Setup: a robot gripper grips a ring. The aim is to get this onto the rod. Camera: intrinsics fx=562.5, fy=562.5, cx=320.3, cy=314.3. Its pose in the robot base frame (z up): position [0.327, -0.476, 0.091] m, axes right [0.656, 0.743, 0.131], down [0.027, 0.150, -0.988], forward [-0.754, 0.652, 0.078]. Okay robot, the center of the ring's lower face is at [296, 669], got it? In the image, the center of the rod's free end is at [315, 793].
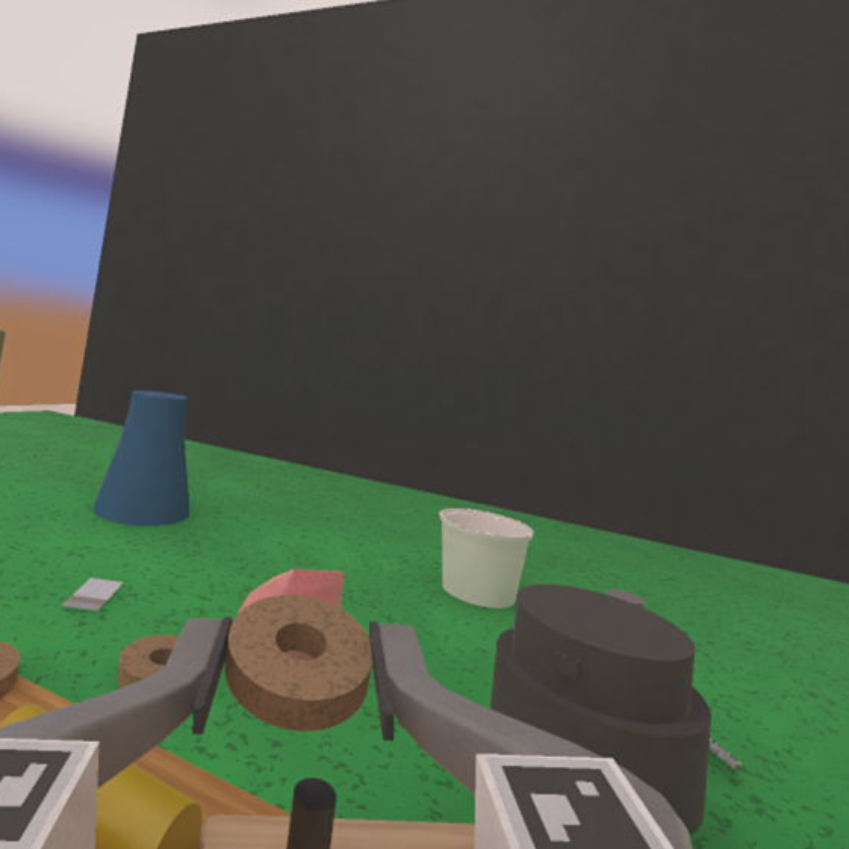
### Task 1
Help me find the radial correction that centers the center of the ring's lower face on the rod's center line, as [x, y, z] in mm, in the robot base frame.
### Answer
[7.8, 1.7, 0.0]

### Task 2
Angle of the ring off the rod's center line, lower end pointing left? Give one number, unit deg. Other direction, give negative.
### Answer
1.9

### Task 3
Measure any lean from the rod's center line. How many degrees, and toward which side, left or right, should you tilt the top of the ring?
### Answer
1.9 degrees, left

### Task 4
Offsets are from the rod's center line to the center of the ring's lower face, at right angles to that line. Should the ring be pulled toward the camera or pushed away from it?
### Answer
pulled

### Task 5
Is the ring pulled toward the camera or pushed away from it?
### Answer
pushed

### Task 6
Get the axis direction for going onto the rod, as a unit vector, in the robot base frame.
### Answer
[0.00, 0.00, -1.00]

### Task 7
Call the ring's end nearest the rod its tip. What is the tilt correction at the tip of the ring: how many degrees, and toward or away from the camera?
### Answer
11.7° toward the camera

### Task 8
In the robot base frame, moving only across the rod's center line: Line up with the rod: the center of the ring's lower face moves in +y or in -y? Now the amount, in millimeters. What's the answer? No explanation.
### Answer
+y, 2 mm

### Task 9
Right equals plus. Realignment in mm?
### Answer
7 mm

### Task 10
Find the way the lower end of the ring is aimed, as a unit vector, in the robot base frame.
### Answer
[-0.17, 0.12, -0.98]
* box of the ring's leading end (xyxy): [224, 621, 367, 732]
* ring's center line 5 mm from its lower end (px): [300, 647]
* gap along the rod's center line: 20 mm
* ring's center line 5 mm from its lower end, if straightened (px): [299, 644]
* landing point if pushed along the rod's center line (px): [283, 771]
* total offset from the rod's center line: 8 mm
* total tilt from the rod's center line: 11.8°
